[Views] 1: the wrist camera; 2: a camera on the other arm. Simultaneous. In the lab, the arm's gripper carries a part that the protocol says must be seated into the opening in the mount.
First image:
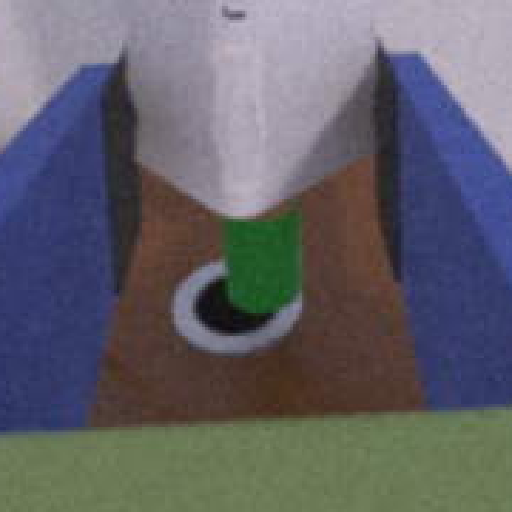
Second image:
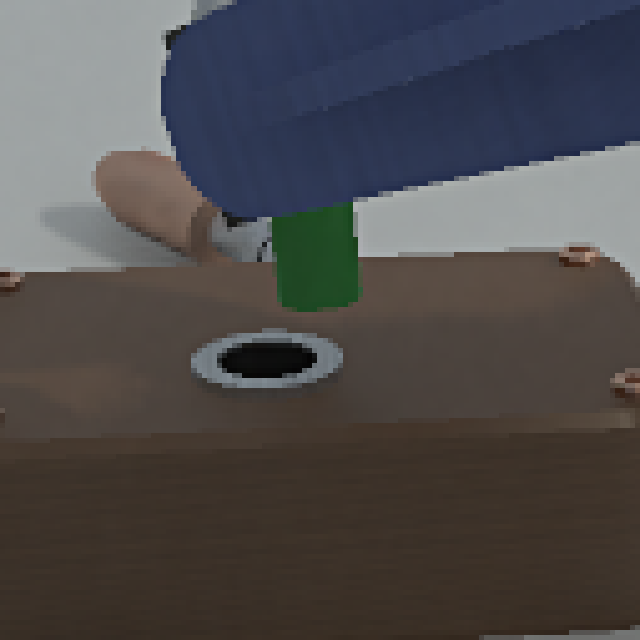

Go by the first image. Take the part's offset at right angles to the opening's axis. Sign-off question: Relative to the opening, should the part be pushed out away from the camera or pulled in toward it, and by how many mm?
Out away from the camera, 4.3 mm
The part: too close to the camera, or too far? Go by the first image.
Too close
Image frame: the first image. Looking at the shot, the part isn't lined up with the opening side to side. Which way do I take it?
Left
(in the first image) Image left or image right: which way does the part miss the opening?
Image right
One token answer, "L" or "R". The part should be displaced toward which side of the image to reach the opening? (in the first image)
L
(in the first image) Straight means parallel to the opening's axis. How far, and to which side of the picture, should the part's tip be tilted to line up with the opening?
3° to the right
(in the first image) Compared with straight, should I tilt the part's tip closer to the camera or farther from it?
Farther from the camera.
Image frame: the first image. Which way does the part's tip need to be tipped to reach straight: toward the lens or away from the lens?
Away from the lens, by 7°.
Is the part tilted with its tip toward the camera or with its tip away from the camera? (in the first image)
It's tilted 7° with its tip toward the camera.
